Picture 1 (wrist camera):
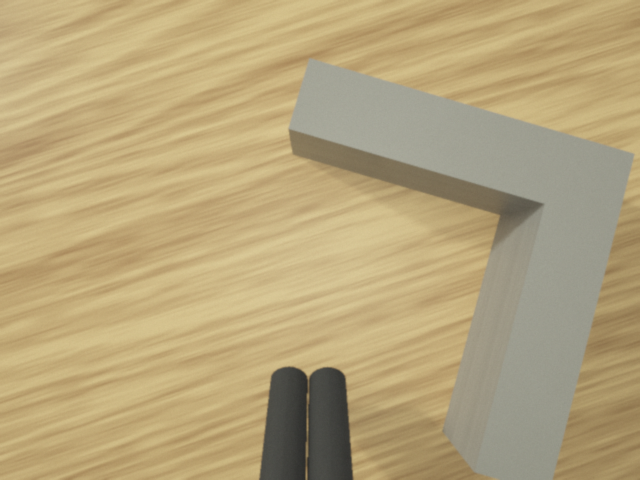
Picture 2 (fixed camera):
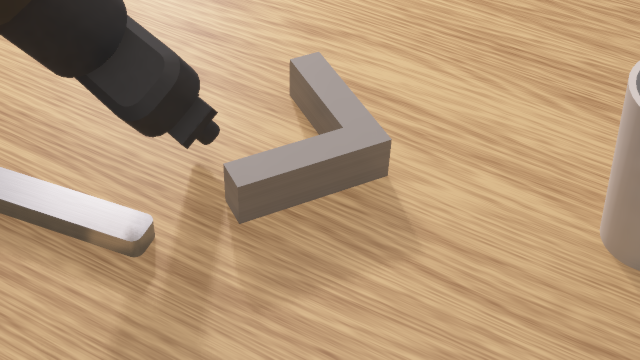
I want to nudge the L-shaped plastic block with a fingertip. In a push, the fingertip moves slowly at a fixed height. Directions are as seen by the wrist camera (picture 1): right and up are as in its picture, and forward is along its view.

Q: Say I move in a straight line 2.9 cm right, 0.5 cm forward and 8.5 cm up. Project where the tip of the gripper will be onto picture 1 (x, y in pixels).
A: [403, 90]

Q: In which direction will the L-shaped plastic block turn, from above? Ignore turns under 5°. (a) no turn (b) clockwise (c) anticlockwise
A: b

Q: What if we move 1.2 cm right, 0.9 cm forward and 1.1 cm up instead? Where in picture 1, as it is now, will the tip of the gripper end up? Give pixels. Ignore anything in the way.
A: [348, 332]

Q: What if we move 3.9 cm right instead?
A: [441, 378]

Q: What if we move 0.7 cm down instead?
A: [308, 403]

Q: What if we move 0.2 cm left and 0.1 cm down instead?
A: [301, 380]
